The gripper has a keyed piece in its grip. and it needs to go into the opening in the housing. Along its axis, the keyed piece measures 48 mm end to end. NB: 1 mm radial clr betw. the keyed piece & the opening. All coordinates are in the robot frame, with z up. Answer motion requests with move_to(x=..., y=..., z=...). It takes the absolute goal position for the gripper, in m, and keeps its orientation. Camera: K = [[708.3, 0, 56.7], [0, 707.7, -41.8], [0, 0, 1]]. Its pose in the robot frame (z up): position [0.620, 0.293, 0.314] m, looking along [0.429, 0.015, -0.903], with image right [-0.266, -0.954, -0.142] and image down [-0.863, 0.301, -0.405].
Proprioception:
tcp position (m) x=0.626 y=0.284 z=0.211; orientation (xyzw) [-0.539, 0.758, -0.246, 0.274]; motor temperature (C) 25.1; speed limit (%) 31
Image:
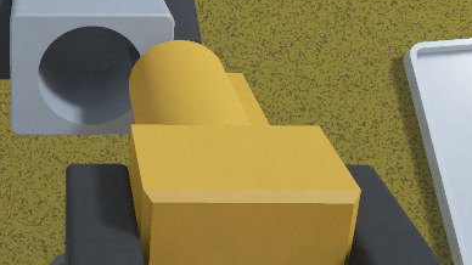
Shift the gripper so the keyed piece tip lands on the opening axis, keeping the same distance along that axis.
move_to(x=0.630, y=0.298, z=0.214)
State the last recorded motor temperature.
25.1 C
